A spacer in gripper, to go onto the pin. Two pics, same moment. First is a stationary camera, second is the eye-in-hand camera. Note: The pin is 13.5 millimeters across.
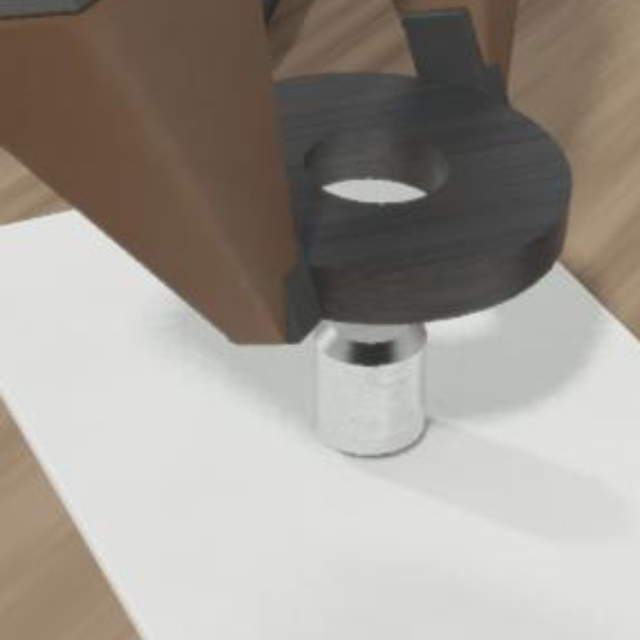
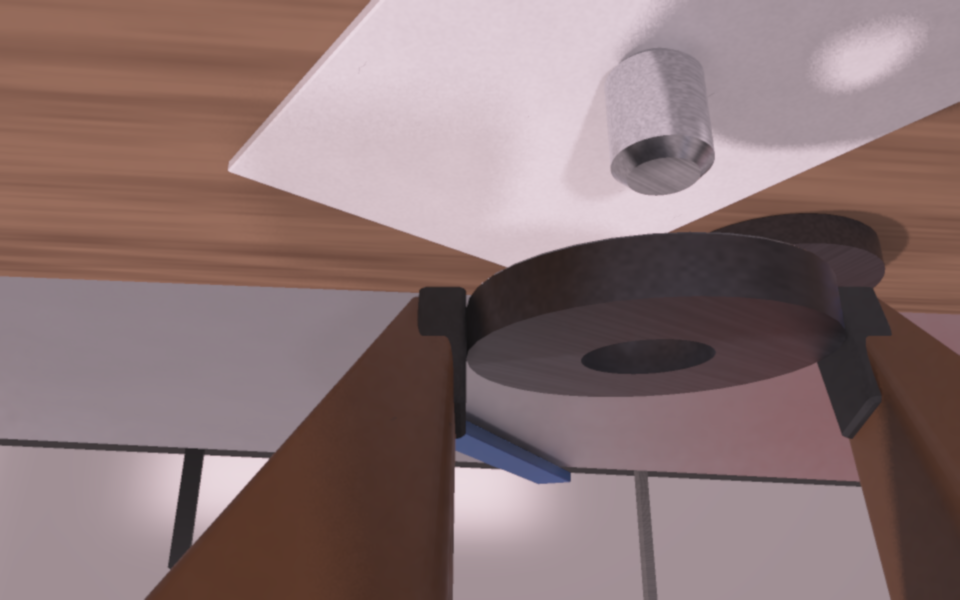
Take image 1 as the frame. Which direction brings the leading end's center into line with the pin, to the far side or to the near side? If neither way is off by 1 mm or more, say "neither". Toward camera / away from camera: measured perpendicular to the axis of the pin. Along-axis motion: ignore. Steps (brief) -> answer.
Image 1: leading end at [373, 215], pin at [370, 320]
Image 2: leading end at [642, 305], pin at [663, 177]
Let g be the gap along the axis, d the offset away from image 1's camera, and s the offset to the right in image 1
s ≈ 0.2 mm
In image 1 it looks 11.9 mm out along the axis: 0.82 g + 0.57 d = 11.9
In image 2 it looks -4.1 mm across the axis (right is positive): 0.98 d + 0.18 s = -4.1
Solving: g = 17.4 mm, d = -4.2 mm
=> far side
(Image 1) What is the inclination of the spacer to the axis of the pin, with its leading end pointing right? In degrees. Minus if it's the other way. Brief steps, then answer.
Leading end at [373, 215]
10 mm back along its center line: [378, 140]
If it were straight, that would be at [374, 139]
The difference has a component of 3.9 px right
At about 9.11 px/mm, that's 3.9 / 9.11 = 0.4 mm
Its rear end leans asin(0.4 / 10) = 2° that way, so its leading end points left
=> -2
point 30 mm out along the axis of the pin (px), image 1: [373, 100]
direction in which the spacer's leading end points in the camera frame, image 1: [-0.13, 0.85, 0.52]
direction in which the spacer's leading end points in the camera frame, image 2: [-0.01, -0.94, 0.33]
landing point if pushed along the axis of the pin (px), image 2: [632, 185]
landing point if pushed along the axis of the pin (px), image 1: [371, 340]
